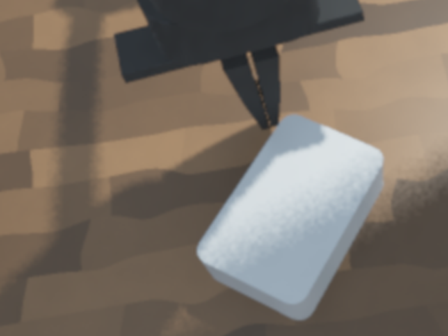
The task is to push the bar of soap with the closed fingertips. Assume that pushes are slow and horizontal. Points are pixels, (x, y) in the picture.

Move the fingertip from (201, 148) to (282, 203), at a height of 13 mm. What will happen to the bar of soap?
It slides along with almost no turn.
